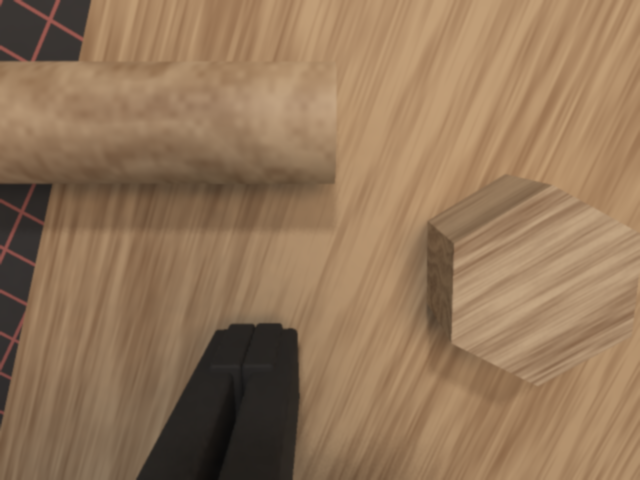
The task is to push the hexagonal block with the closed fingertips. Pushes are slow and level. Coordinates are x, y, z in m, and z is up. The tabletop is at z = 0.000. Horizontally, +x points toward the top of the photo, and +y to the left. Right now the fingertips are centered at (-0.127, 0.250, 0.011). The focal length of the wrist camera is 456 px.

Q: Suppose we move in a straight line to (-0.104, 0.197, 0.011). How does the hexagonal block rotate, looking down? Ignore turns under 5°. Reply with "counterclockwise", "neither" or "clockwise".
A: neither
